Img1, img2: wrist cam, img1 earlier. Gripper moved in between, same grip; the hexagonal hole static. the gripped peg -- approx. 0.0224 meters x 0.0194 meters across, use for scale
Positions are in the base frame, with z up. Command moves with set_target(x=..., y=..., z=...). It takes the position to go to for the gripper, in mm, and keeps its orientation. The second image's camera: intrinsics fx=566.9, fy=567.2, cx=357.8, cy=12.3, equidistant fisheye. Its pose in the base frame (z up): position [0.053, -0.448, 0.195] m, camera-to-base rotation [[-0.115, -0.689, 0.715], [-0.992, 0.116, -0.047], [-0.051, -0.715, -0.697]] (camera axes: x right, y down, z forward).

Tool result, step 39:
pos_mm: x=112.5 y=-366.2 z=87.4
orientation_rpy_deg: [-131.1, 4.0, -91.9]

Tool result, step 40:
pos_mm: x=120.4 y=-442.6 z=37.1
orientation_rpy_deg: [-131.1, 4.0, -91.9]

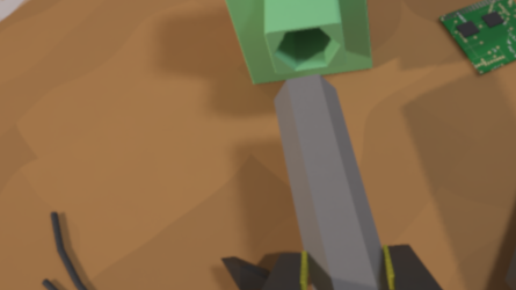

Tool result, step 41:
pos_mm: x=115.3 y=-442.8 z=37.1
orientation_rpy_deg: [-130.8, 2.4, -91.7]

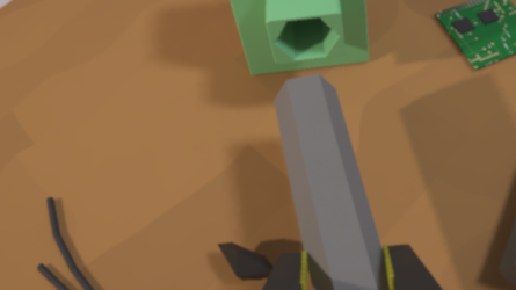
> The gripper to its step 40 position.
set_target(x=120.4, y=-442.6, z=37.1)

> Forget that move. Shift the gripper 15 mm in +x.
set_target(x=130.3, y=-442.8, z=37.1)

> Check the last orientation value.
[-130.8, 2.4, -91.7]
